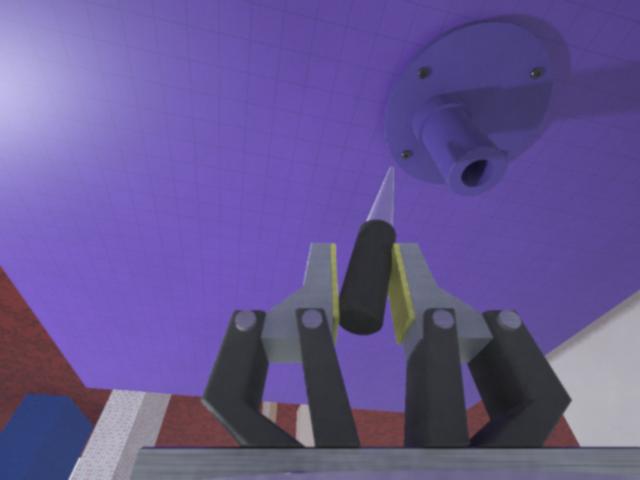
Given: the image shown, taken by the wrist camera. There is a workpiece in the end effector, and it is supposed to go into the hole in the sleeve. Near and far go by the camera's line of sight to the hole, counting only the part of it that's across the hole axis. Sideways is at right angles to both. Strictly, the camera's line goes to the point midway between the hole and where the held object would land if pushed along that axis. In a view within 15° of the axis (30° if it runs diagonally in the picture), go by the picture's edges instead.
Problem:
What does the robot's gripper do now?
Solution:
Tilt the workpiece's rear end 12° to the right and 11° away from the viewer, pivoting on its leading end. Shift the workpiece 29.0 mm to the right and 25.4 mm away from the viewer. Then push it straight in.
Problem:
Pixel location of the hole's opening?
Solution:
(477, 173)
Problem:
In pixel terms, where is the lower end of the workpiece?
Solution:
(391, 168)
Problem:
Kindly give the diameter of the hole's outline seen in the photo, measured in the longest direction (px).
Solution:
36 px
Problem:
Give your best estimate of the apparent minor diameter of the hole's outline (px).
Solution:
24 px
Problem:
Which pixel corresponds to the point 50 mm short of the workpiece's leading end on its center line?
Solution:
(375, 241)
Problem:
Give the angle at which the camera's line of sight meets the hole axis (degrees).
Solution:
39°
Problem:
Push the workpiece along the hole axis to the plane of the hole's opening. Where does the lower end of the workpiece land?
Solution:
(391, 167)
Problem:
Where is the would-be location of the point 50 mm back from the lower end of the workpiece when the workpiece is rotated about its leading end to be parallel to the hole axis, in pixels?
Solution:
(420, 247)
